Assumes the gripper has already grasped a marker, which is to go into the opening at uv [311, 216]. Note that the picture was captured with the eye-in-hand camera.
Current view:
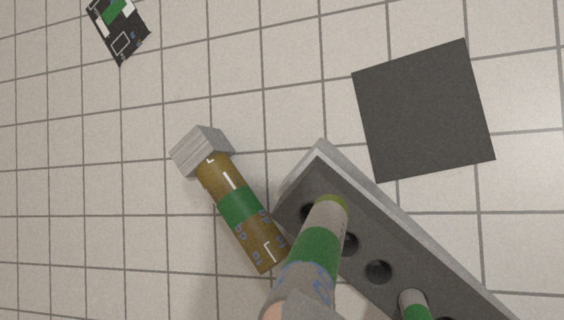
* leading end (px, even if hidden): (330, 210)
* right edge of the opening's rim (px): (325, 219)
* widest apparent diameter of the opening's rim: 27 px
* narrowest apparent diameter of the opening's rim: 26 px
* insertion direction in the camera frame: [0.14, -0.19, 0.97]
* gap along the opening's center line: 50 mm
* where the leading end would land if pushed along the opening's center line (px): (333, 176)
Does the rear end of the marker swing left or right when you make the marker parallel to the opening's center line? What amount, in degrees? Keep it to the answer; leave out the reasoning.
right, 4 degrees
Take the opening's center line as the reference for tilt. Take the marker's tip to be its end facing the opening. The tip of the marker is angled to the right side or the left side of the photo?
It is angled to the right side.
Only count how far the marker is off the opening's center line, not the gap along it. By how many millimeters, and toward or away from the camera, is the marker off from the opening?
21 mm toward the camera.
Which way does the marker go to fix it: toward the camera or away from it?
Away from the camera, 21 mm.
